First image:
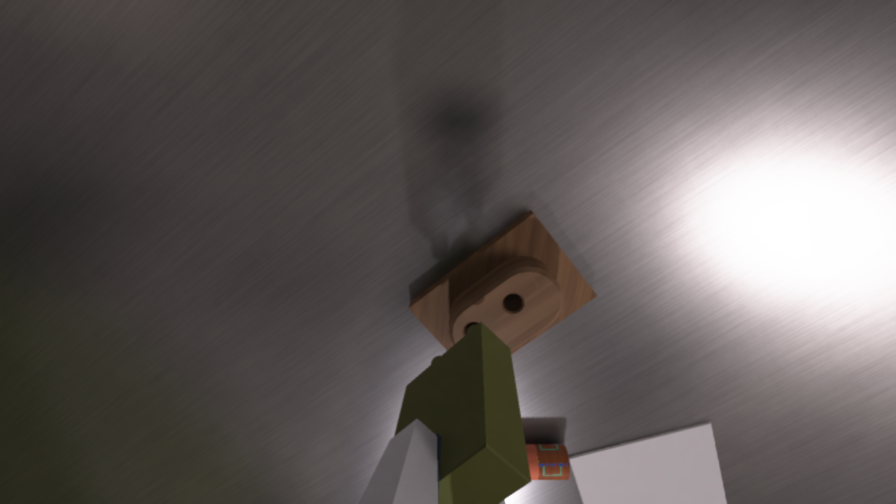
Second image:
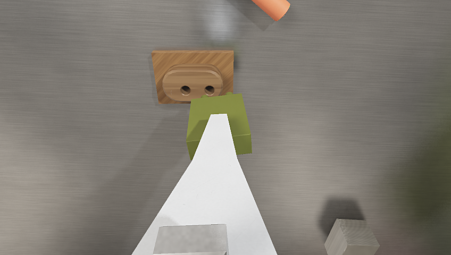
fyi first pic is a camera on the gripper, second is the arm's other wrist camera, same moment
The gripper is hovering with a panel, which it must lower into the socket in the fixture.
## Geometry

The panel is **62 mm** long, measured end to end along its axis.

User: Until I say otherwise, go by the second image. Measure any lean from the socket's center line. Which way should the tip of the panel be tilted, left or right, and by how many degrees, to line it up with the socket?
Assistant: Right, 2 degrees
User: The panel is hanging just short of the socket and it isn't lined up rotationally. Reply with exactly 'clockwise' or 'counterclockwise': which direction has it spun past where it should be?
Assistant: counterclockwise
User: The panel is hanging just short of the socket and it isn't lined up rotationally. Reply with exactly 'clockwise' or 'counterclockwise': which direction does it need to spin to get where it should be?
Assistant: clockwise
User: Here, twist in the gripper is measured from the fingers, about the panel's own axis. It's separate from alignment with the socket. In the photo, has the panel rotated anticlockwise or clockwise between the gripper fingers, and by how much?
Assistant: It has rotated 2° anticlockwise between the fingers.
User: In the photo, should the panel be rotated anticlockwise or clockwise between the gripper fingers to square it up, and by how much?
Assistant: It should be rotated 2° clockwise between the fingers.
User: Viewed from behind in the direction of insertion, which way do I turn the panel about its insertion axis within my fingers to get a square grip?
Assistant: Clockwise
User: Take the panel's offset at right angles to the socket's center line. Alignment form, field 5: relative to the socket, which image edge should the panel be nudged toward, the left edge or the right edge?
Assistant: Left edge
